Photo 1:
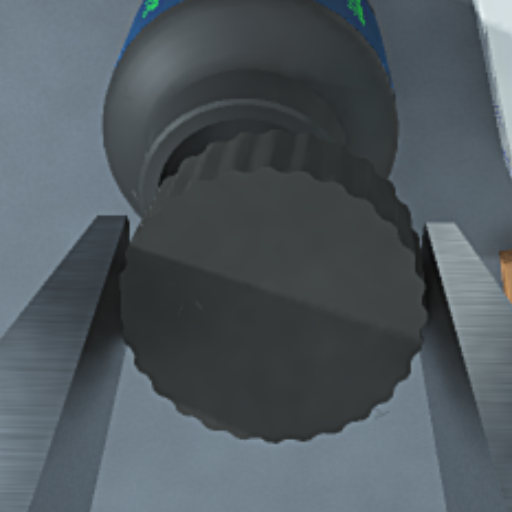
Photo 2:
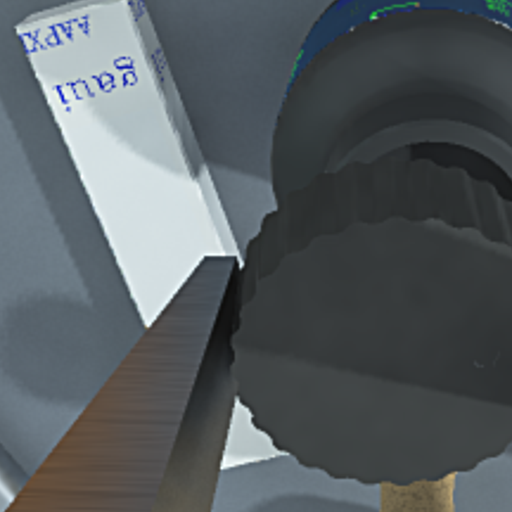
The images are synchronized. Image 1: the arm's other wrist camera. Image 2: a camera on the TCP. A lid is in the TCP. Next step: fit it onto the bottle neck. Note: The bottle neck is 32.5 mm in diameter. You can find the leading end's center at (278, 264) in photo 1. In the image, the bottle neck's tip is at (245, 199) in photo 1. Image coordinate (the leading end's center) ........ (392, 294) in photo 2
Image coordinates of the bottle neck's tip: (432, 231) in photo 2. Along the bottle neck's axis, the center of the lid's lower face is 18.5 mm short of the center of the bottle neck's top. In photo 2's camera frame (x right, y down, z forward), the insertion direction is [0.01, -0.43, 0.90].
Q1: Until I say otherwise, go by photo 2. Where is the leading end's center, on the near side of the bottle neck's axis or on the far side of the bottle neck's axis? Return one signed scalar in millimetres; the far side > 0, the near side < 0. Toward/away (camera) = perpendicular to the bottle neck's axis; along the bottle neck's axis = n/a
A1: 0

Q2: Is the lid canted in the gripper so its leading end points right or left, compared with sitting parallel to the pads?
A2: Left

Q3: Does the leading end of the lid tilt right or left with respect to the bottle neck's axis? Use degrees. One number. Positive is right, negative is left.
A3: -3.9

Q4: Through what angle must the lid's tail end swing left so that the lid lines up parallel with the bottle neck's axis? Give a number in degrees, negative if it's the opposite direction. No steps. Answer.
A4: 3.9

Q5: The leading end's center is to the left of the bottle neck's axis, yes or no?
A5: Yes

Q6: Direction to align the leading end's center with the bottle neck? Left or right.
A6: Right

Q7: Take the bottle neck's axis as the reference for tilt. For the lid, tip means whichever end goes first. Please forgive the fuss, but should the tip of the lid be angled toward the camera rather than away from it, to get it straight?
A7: No

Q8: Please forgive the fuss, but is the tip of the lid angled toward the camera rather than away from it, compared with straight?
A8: Yes
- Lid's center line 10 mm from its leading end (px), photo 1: (272, 298)
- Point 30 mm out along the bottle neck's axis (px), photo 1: (236, 313)
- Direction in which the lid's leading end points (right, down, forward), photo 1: [0.08, -0.38, 0.92]
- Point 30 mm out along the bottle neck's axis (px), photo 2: (436, 340)
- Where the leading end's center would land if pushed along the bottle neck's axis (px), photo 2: (394, 231)
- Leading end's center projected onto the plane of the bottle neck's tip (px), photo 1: (280, 198)
